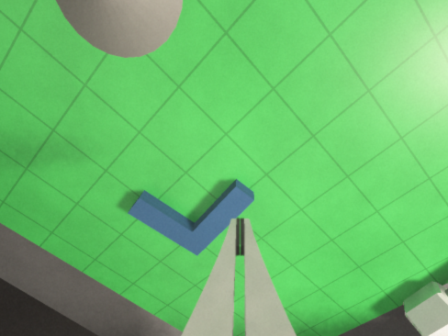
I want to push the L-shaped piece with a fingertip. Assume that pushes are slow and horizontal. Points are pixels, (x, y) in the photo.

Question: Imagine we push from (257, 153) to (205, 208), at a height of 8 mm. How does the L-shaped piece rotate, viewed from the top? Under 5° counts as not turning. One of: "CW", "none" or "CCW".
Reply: none
